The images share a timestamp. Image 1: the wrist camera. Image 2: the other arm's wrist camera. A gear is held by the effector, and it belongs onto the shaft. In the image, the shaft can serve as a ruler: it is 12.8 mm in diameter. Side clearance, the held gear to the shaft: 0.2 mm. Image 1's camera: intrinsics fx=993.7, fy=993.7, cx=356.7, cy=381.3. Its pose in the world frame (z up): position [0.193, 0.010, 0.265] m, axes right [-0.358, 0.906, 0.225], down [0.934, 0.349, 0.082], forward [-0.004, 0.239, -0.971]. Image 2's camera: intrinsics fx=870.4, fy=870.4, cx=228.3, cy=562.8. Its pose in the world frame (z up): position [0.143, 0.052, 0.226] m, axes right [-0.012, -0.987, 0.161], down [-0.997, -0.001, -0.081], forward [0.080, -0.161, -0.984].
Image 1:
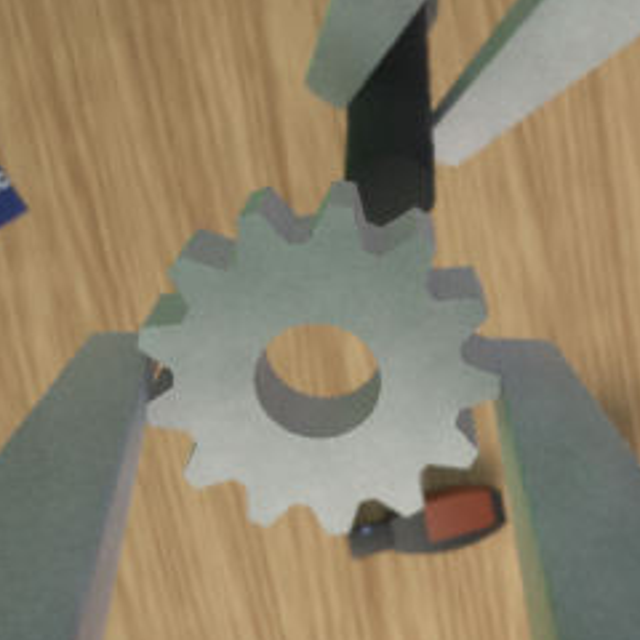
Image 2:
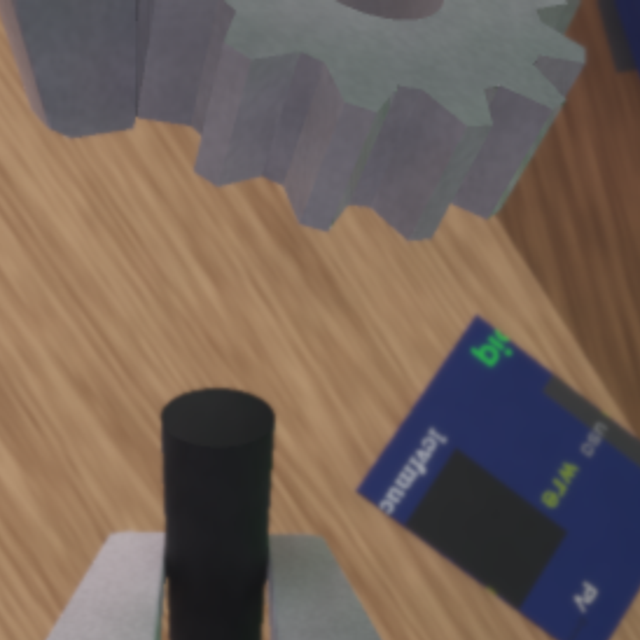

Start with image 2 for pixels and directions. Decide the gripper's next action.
Swing the gear's back end 14° left and 19° away from the camera, pivoting on its leading end. Shift the gear 8.8 mm left. Then slide it straight on.
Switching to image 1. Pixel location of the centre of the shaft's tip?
(389, 195)
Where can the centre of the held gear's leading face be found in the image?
(323, 344)
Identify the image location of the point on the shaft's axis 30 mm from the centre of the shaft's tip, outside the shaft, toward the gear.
(390, 357)
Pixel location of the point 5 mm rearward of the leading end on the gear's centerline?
(320, 363)
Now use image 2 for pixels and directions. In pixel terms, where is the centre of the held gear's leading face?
(323, 89)
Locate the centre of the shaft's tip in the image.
(218, 415)
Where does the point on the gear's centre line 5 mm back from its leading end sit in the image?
(343, 31)
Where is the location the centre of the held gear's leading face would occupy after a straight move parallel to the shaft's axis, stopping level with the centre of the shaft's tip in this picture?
(297, 416)
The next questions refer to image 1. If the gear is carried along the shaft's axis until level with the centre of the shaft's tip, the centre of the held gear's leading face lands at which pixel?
(333, 167)
